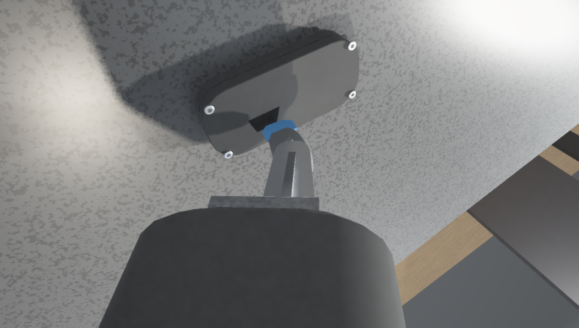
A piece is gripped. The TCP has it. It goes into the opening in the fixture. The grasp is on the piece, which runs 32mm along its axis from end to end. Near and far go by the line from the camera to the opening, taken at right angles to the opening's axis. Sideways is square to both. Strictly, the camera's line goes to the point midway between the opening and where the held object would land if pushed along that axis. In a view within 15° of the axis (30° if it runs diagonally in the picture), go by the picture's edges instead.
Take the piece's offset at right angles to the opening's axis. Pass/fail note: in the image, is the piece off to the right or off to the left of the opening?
Off to the right
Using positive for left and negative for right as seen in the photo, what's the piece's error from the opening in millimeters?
-2.2 mm
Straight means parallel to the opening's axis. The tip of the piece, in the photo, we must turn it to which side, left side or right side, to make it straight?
left
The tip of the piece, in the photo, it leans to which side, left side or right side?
right
